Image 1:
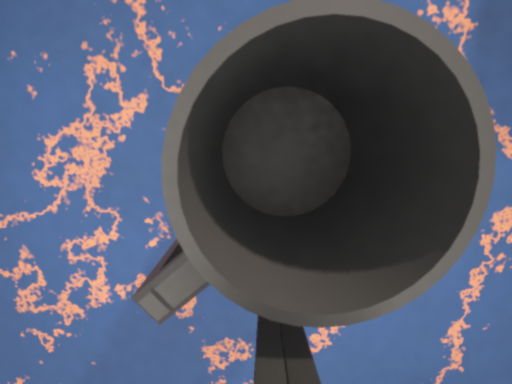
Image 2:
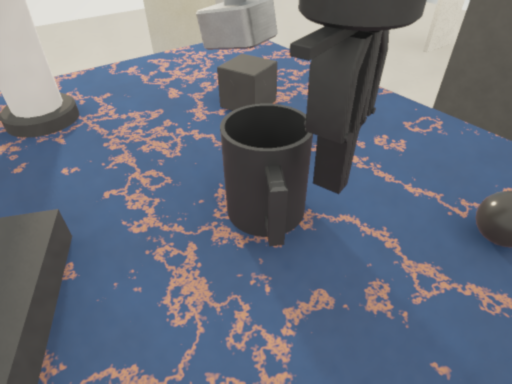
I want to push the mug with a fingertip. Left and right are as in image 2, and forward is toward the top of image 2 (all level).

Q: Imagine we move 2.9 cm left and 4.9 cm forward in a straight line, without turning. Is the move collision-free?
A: No.
